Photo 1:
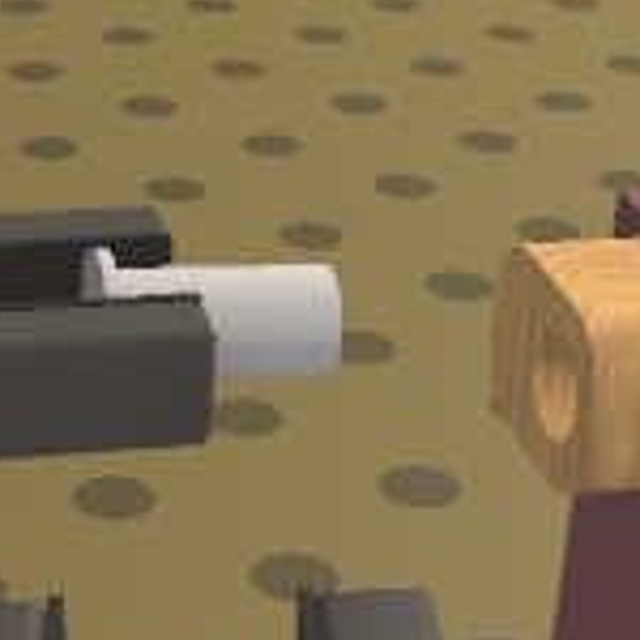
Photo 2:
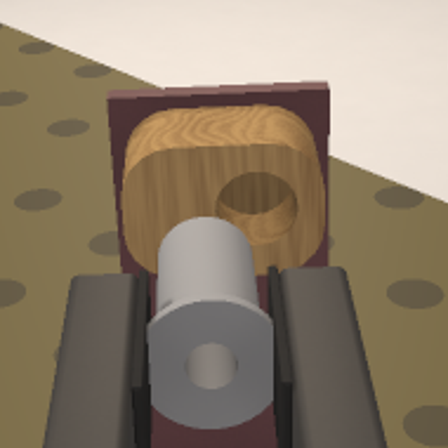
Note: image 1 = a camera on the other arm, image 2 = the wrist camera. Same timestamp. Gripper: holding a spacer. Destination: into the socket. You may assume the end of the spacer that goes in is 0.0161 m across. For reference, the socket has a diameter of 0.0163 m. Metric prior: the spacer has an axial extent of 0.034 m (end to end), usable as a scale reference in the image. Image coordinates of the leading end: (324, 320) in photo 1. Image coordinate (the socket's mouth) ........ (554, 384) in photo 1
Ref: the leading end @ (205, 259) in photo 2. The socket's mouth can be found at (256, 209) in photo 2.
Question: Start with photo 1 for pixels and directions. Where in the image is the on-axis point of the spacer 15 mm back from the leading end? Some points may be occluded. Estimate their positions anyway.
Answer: (223, 323)
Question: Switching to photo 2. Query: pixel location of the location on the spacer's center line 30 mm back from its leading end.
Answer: (210, 352)
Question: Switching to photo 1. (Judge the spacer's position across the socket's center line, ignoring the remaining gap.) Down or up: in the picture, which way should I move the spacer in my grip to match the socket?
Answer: down
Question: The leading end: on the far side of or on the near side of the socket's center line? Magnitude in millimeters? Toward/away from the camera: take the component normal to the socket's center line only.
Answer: Far side, 5.5 mm
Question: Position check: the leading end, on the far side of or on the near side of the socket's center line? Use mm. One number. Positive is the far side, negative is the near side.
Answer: 5.5
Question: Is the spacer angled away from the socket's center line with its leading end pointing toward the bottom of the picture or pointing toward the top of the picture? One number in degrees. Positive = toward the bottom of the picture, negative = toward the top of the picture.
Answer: 2.0
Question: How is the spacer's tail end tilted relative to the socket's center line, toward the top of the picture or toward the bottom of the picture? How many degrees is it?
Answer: Up, 2.0 degrees
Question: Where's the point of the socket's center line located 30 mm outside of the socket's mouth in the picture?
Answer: (353, 399)
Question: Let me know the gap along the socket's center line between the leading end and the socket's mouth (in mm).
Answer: 31.9 mm
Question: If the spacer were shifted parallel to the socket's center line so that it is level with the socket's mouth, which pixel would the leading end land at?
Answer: (535, 307)
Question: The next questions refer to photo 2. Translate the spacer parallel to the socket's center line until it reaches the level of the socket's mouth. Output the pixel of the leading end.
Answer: (202, 177)
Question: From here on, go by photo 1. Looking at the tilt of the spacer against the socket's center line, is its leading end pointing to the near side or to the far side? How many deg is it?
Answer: Far side, 2.1 degrees
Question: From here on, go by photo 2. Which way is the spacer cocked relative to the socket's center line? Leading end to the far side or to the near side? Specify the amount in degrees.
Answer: Far side, 2.7 degrees
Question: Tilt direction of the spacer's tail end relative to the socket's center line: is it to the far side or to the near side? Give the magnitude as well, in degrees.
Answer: Near side, 2.7 degrees
